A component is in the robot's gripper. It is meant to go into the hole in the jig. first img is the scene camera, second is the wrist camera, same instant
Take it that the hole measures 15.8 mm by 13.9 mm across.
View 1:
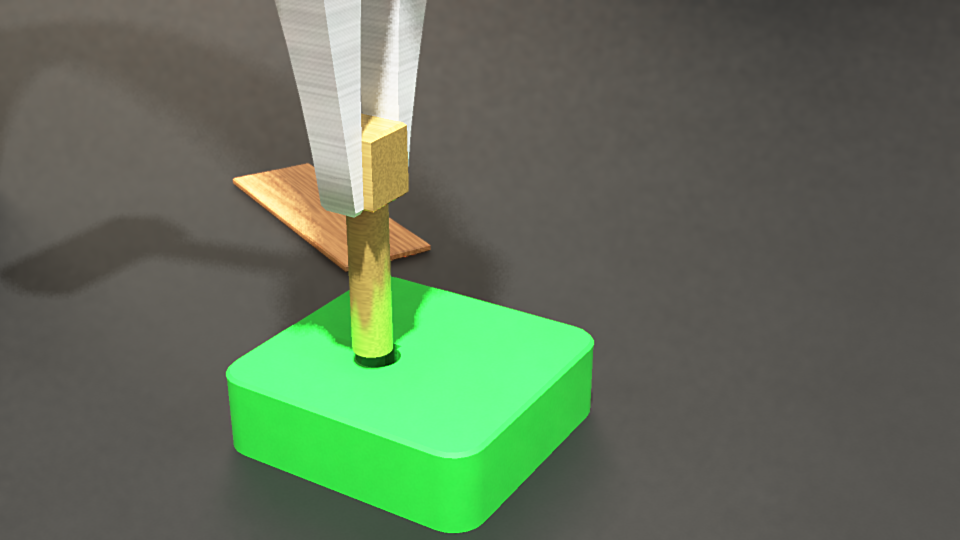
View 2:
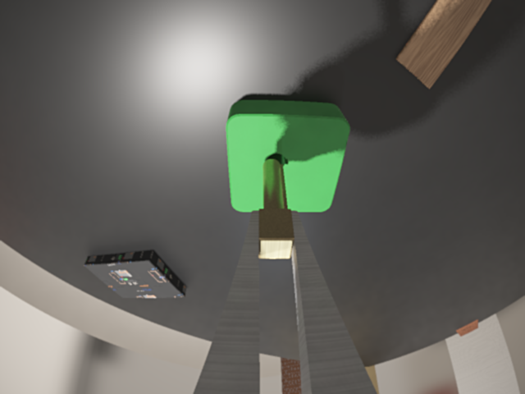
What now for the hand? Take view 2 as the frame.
Move the component 4 mm right. Then guide it straight in.
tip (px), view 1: (372, 347)
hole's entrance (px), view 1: (378, 356)
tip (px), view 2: (271, 166)
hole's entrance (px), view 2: (276, 161)
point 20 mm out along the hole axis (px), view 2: (277, 179)
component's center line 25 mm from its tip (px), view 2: (272, 190)
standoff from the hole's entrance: 5 mm
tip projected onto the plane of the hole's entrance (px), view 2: (271, 162)
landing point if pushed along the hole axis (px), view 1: (373, 361)
